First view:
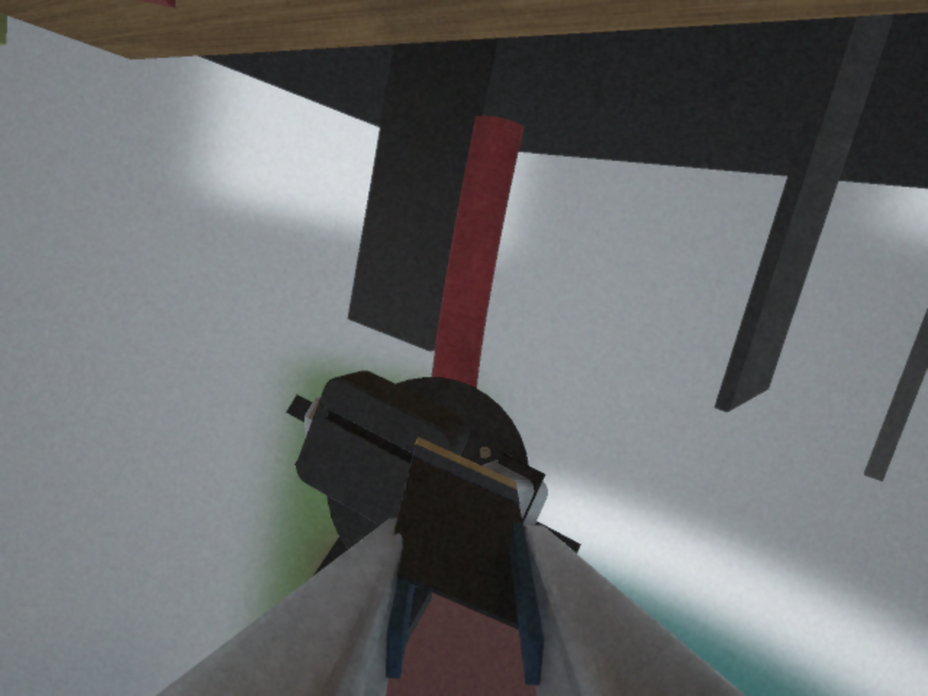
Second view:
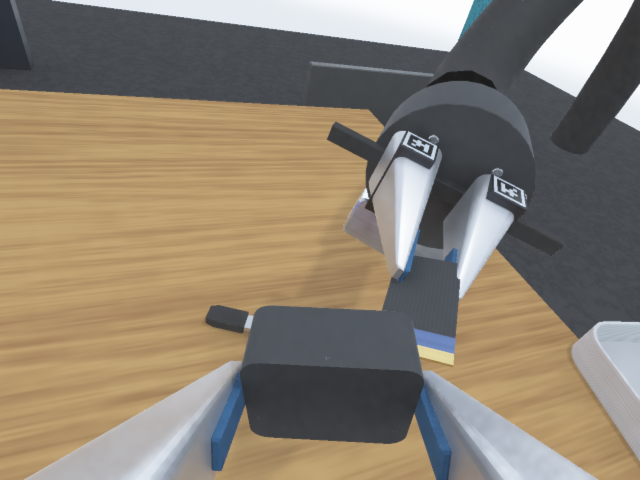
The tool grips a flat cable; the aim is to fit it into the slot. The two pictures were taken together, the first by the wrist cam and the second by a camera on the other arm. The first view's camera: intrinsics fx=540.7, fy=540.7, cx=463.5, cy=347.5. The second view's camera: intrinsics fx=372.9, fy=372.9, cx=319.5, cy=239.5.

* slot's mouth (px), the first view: (369, 436)
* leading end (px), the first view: (466, 461)
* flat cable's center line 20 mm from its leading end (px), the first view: (465, 506)
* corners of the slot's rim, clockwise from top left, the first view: (329, 410), (414, 455), (410, 463), (325, 418)
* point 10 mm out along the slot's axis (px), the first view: (350, 446)
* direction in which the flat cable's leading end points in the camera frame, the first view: [0.01, -0.22, 0.98]
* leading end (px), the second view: (410, 355)
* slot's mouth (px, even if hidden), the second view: (321, 359)
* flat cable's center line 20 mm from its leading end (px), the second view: (420, 307)
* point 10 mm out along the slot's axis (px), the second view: (323, 329)
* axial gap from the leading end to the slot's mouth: 10 mm
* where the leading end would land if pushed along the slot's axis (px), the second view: (416, 385)
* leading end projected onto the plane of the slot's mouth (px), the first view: (477, 450)
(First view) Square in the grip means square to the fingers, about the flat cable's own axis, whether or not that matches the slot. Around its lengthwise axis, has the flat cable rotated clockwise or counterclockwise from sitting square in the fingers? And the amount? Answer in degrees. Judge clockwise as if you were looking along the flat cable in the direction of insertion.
23° clockwise
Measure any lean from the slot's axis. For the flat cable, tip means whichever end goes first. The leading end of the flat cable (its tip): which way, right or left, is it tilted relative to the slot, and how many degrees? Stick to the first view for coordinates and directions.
Left, 15°
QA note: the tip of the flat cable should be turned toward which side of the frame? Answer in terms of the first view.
Right
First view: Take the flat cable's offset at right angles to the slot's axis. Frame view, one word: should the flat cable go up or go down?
up
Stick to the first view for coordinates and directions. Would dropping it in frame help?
No
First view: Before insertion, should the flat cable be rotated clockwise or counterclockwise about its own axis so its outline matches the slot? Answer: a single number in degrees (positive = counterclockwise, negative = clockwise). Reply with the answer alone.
+4
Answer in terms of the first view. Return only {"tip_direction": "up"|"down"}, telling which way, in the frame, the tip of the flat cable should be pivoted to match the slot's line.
{"tip_direction": "down"}
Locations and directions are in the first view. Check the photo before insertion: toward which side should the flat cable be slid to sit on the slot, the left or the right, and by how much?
The left, 28 mm
